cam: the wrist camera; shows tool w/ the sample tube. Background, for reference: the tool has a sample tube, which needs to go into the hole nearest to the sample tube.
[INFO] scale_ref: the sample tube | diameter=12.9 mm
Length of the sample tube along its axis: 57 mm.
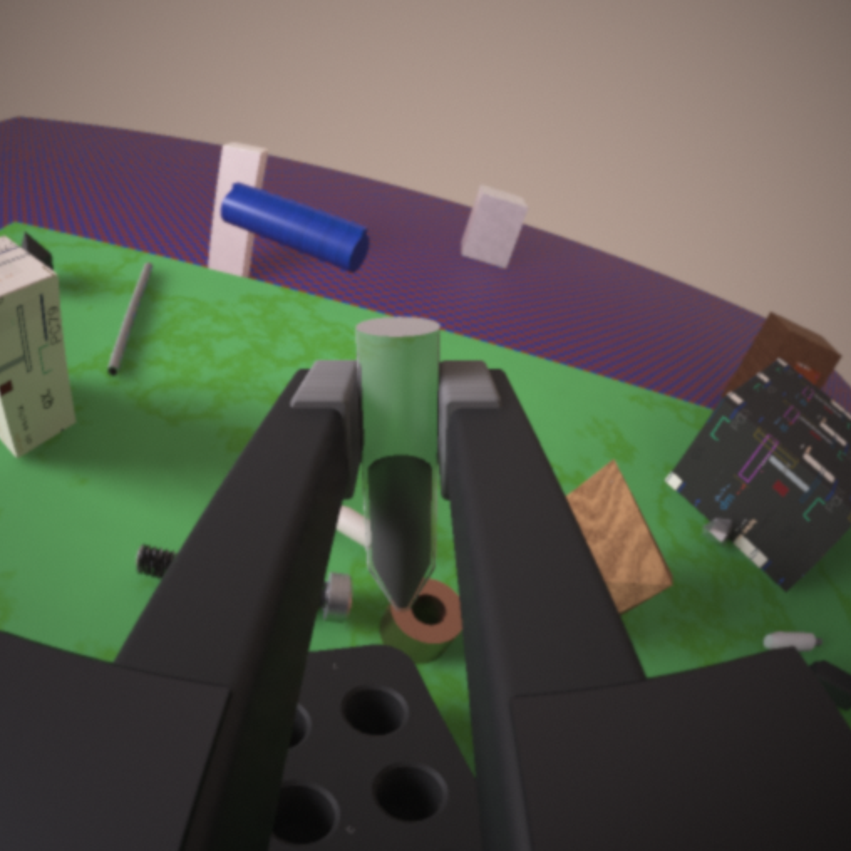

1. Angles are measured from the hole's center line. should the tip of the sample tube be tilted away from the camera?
no

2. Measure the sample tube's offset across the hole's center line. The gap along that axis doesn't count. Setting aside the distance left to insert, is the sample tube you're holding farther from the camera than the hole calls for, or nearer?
Nearer

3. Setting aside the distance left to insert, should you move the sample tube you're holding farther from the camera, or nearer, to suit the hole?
Farther

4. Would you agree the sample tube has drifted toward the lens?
Yes

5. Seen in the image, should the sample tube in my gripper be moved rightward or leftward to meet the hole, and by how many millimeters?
Leftward, 0.9 mm

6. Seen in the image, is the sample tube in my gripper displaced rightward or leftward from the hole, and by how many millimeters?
Rightward, 0.9 mm

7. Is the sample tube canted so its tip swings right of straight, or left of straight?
Right
